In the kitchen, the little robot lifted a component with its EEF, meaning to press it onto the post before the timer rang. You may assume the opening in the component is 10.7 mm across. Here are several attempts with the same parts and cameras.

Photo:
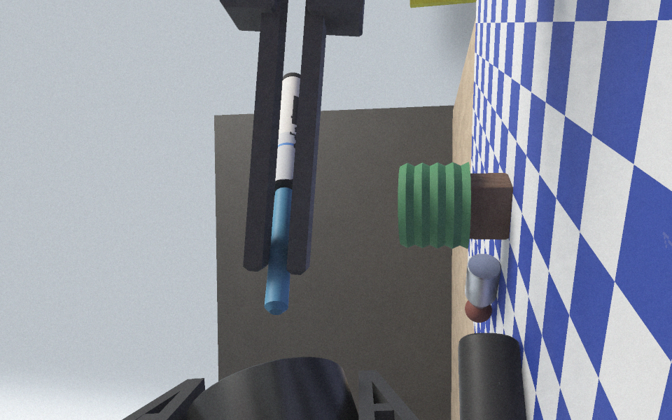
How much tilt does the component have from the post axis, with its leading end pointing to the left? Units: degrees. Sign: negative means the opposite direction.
16

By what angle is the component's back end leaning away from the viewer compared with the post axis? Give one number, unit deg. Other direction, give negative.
-4

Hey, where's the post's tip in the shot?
(275, 312)

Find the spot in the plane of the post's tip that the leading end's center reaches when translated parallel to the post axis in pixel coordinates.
(275, 312)

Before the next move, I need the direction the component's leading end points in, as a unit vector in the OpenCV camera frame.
[-0.30, -0.70, 0.65]

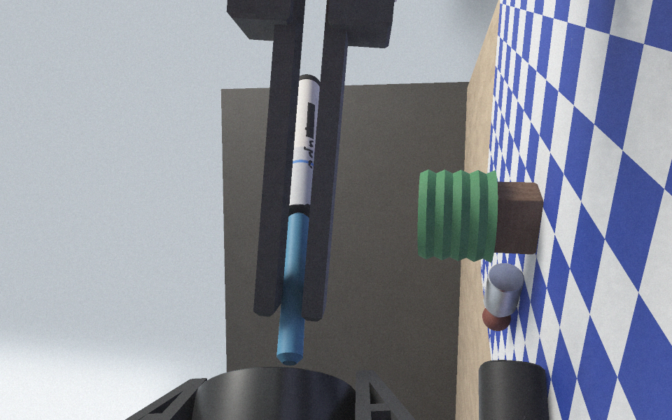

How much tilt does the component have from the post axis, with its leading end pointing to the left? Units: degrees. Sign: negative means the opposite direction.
1

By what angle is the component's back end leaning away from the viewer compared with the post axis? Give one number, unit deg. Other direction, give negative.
-4

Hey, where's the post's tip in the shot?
(289, 363)

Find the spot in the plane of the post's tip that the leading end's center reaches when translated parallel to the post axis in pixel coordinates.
(280, 365)

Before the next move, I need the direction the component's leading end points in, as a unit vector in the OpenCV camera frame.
[-0.02, -0.76, 0.65]

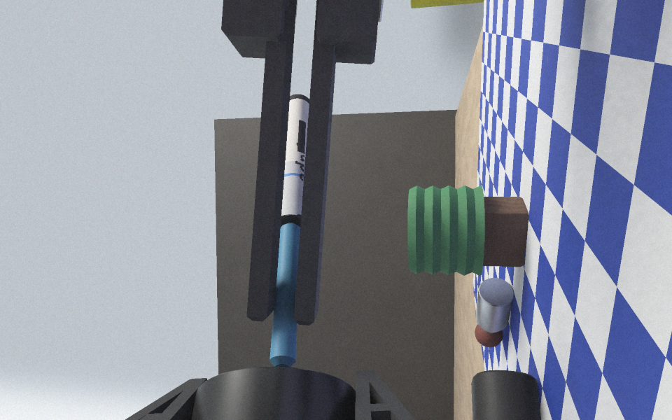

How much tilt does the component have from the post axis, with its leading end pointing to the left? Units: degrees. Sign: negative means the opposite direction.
0

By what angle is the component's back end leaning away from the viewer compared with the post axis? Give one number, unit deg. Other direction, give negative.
0

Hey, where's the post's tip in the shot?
(282, 366)

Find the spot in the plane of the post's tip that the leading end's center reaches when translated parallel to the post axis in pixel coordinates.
(279, 366)

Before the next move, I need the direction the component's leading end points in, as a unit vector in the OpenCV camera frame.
[-0.02, -0.75, 0.66]

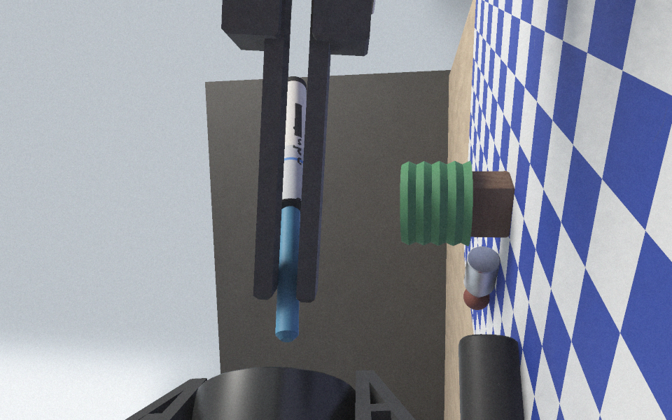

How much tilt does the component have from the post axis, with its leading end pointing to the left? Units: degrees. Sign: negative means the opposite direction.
-2

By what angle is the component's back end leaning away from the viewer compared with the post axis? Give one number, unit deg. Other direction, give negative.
-5

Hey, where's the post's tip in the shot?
(286, 340)

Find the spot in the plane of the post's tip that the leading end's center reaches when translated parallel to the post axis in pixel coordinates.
(280, 326)

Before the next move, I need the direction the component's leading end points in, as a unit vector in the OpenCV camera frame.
[-0.02, -0.76, 0.65]

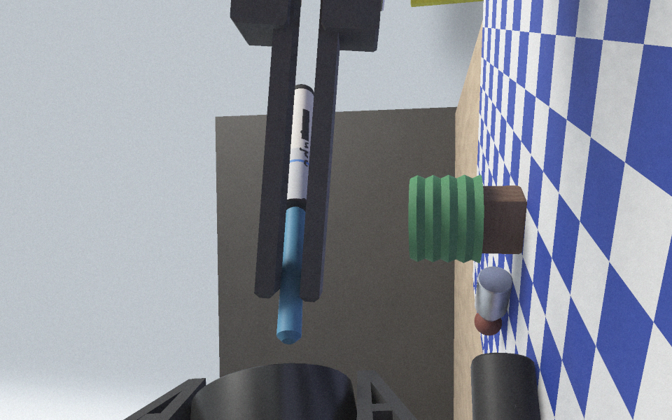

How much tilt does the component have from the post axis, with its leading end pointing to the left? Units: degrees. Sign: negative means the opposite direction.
8

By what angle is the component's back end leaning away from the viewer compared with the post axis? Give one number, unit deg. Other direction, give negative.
-2

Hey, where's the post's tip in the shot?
(288, 341)

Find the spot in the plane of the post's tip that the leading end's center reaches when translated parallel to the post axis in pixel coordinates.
(278, 340)

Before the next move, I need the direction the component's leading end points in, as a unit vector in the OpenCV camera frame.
[-0.15, -0.74, 0.66]

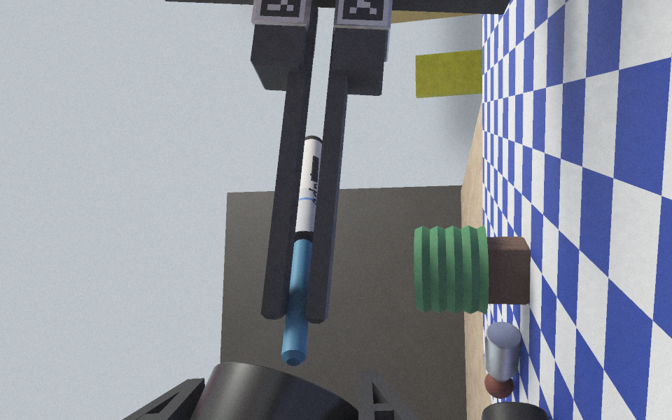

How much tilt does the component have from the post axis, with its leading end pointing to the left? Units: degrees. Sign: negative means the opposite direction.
-15

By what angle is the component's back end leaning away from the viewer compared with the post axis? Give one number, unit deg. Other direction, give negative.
15

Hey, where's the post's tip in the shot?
(293, 362)

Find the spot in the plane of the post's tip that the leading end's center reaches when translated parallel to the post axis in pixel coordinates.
(291, 357)

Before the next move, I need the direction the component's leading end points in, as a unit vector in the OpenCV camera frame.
[0.29, -0.76, 0.59]

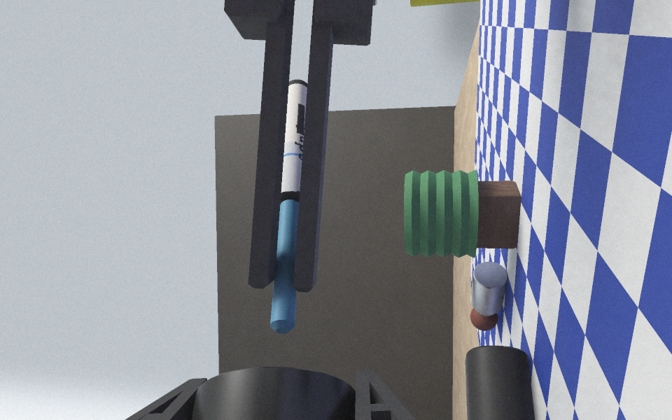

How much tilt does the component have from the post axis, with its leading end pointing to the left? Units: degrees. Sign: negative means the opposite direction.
0

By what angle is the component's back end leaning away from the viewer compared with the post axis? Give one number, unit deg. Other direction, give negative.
0

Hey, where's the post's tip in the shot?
(282, 330)

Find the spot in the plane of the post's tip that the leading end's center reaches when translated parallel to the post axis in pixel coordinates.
(282, 330)

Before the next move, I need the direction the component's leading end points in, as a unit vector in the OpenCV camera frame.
[-0.02, -0.76, 0.65]

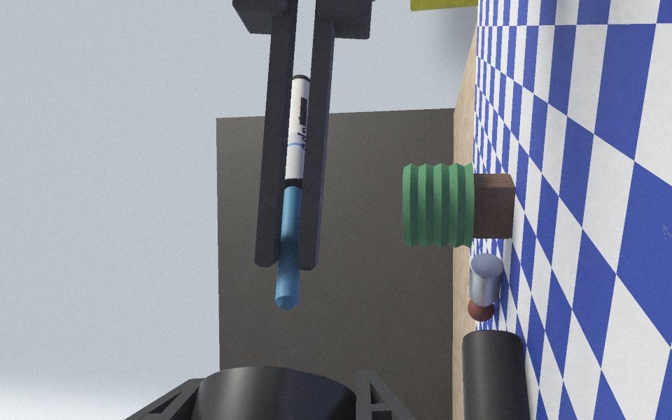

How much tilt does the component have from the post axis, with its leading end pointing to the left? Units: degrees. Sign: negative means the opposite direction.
-4

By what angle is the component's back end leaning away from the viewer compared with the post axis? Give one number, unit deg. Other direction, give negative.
1

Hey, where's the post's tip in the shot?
(286, 306)

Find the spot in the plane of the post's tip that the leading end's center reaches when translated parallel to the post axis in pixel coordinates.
(285, 302)

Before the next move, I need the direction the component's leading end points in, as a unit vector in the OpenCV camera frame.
[0.06, -0.76, 0.65]
